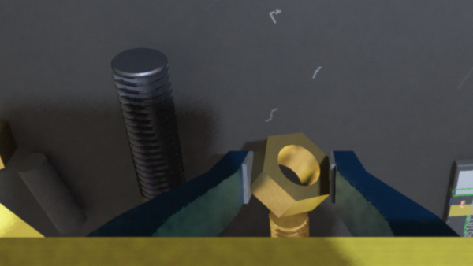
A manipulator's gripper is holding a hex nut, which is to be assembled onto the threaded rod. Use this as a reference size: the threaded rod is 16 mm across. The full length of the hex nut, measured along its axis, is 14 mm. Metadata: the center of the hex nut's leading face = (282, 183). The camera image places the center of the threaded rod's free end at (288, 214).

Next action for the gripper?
Tilt the hex nut's rear end 27° to the left and 16° further from the camera, pivoting on its leading end. Shift the hex nut 2 mm to the right and 1 mm further from the camera. Then push it straight on.
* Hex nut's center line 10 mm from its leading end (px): (294, 170)
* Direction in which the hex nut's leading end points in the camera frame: [-0.48, 0.49, 0.73]
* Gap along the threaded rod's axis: 18 mm
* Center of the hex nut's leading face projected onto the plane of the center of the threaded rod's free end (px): (284, 216)
